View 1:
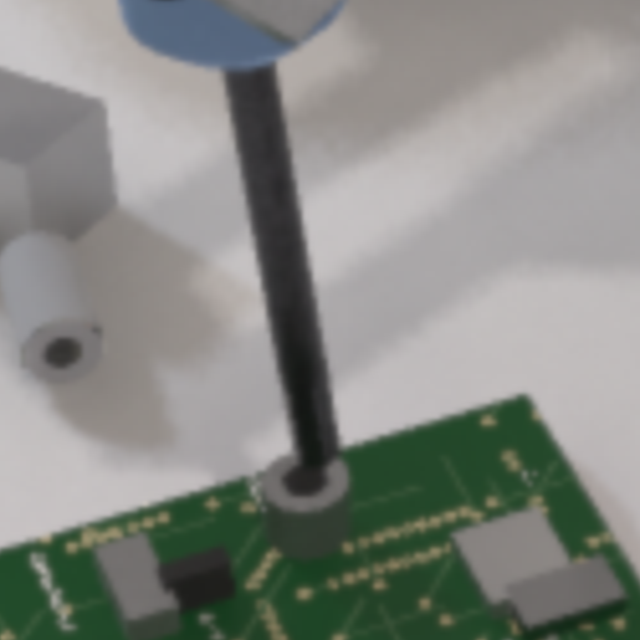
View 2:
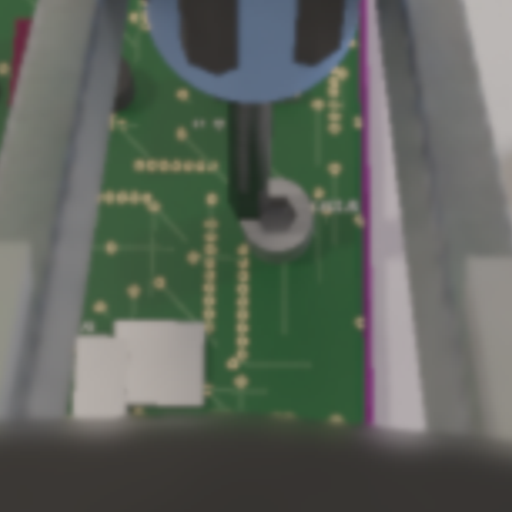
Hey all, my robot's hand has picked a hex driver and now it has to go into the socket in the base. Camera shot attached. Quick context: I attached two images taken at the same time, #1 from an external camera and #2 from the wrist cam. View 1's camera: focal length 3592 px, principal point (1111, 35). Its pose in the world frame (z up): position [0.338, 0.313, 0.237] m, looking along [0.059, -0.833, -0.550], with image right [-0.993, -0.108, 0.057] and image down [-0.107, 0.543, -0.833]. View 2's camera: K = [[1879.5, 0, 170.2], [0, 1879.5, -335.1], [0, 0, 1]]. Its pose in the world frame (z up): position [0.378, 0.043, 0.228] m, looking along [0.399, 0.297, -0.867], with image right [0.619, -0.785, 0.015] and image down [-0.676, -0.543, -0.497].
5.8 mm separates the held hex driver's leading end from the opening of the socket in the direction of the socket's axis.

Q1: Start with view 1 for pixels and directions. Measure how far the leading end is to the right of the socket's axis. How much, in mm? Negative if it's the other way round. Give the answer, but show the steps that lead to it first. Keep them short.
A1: Leading end at (318, 455), socket at (305, 480)
Gap along the axis ≈ 5.8 mm
Pushed straight in, it lands at (320, 499)
Its miss has a component of 14.1 px to the right
Scale that way ≈ 10.98 px/mm
Offset = 14.1 / 10.98 = 1.3 mm
Answer: 1.3
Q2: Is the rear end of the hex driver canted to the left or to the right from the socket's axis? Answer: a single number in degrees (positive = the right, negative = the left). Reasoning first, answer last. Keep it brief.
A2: Leading end at (318, 455)
50 mm back along its center line: (241, 27)
If it were straight, that would be at (296, 26)
The difference has a component of 55.1 px to the left
At about 12.27 px/mm, that's 55.1 / 12.27 = 4.5 mm
Its rear end leans asin(4.5 / 50) = 5° that way, so its leading end points to the right
Answer: -5
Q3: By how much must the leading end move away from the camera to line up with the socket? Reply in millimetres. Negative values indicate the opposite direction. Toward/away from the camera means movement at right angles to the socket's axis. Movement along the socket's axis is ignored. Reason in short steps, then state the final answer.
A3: View 1: leading end at (318, 455), socket at (305, 480)
View 2: leading end at (248, 204), socket at (276, 214)
Let g be the gap along the axis, d the offset away from view 1's camera, and s the offset to the right in view 1
s ≈ 1.3 mm
In view 1 it looks 2.2 mm out along the axis: 0.71 g + 0.7 d = 2.2
In view 2 it looks -3.0 mm across the axis (right is positive): 0.92 d - 0.38 s = -3.0
Solving: g = 5.8 mm, d = -2.7 mm
Answer: 2.7
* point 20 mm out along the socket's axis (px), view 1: (296, 322)
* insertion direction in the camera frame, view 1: [-0.10, 0.79, 0.61]
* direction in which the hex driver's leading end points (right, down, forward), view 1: [-0.01, 0.79, 0.62]
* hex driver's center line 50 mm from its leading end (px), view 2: (251, 16)
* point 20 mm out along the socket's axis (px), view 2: (273, 167)
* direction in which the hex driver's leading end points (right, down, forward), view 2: [0.03, 0.57, 0.82]
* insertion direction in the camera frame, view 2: [0.07, 0.50, 0.86]
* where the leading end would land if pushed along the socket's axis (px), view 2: (250, 217)
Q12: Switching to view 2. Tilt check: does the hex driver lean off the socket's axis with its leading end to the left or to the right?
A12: left
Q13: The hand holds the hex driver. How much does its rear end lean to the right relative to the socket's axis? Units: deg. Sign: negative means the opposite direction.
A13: 2
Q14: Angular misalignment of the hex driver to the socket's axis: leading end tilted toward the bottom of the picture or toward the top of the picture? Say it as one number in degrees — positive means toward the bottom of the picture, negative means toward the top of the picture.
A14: 5
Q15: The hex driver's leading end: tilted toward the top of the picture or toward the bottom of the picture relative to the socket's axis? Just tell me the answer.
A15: down
